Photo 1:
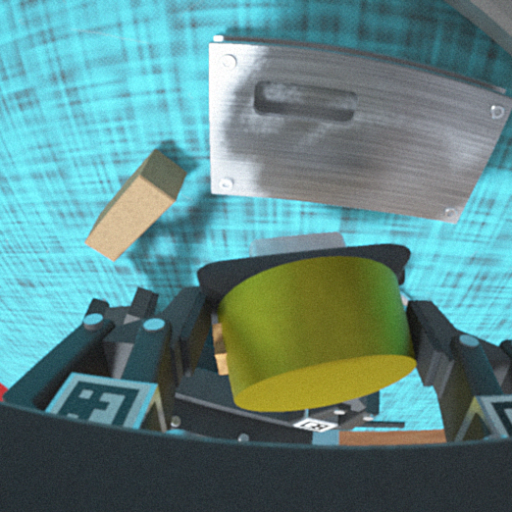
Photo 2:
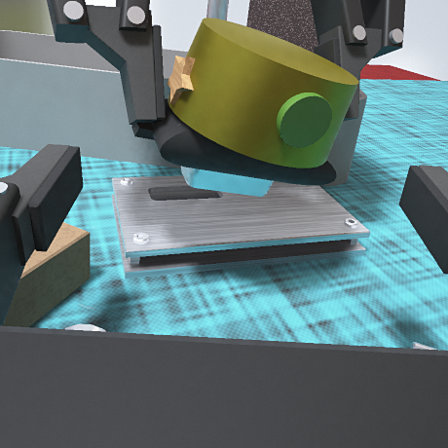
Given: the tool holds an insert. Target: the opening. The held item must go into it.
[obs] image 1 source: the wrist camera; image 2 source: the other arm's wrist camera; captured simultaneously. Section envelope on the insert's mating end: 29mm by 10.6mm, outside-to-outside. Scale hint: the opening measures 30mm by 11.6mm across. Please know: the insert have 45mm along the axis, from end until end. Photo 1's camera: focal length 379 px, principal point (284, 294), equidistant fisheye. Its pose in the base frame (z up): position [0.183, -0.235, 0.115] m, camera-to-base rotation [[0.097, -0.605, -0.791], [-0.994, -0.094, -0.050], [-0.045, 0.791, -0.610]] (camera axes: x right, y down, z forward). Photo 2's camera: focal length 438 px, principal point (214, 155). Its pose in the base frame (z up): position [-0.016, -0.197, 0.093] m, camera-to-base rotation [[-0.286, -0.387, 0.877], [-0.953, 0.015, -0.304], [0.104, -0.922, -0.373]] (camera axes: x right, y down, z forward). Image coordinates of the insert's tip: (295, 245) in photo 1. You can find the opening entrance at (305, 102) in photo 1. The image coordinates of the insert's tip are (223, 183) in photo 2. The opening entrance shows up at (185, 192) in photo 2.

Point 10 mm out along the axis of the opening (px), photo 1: (305, 117)
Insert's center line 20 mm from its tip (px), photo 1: (308, 302)
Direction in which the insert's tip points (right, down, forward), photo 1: [-0.17, -0.86, 0.48]
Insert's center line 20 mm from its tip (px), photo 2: (247, 128)
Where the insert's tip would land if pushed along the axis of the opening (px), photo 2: (216, 242)
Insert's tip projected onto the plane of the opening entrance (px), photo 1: (297, 200)
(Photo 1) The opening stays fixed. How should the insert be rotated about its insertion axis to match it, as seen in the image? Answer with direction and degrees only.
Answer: clockwise 3 degrees
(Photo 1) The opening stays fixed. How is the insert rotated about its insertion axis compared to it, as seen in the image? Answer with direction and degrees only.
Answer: counterclockwise 3 degrees
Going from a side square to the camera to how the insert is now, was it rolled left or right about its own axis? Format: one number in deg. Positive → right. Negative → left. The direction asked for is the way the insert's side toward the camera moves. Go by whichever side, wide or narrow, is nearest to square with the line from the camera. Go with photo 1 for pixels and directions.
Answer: 12
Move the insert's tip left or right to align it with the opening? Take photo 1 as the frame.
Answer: Right
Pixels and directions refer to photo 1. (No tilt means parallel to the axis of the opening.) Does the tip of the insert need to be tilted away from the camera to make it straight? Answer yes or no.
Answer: yes
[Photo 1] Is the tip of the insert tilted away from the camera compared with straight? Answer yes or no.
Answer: no
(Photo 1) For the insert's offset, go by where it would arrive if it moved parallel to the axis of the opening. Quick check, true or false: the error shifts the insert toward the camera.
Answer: False
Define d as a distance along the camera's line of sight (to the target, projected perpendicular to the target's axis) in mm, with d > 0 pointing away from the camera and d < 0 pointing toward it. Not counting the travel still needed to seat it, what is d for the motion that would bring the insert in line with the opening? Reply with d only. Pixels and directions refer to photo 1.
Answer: -36.8
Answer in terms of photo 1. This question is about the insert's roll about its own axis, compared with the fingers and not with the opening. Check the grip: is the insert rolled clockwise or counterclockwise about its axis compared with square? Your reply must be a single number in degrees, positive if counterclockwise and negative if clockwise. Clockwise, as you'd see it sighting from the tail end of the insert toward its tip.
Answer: -1
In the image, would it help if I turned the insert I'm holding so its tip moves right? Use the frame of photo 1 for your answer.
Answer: Yes
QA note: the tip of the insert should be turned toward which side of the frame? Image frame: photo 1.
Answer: Right
